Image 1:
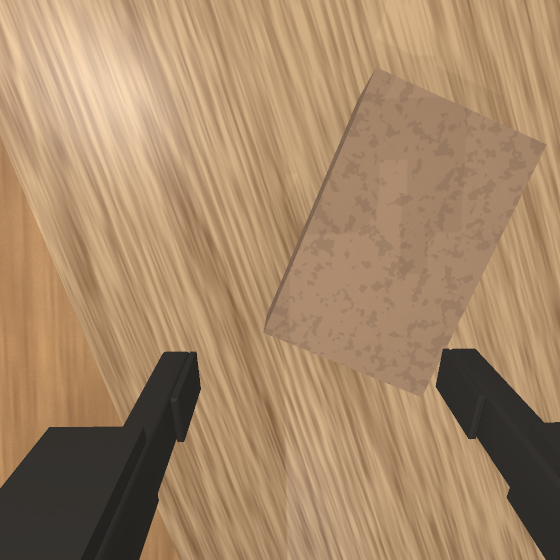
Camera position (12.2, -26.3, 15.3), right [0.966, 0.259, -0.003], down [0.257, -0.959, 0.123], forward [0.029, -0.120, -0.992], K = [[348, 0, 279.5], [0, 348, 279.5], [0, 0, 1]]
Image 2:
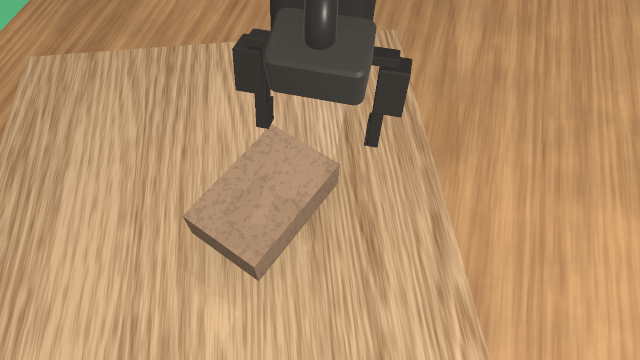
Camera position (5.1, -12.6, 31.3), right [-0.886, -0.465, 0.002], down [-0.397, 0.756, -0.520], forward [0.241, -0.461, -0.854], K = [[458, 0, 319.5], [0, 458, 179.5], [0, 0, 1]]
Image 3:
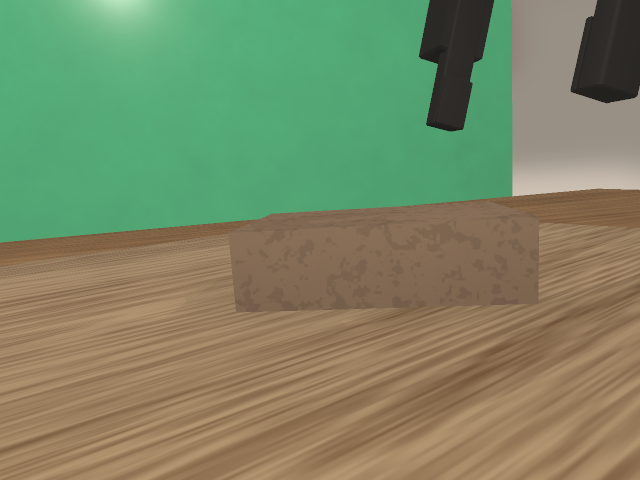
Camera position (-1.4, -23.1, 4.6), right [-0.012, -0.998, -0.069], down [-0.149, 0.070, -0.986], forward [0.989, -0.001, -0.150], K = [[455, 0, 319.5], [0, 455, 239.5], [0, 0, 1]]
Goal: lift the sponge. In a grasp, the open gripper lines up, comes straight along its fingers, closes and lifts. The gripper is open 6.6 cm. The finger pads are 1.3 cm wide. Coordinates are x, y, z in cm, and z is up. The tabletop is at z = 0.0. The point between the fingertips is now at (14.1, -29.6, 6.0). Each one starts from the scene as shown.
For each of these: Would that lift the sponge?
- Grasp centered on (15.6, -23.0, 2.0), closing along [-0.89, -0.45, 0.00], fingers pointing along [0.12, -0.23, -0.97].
No
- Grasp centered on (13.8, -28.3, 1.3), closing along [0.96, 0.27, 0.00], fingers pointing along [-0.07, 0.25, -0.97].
No
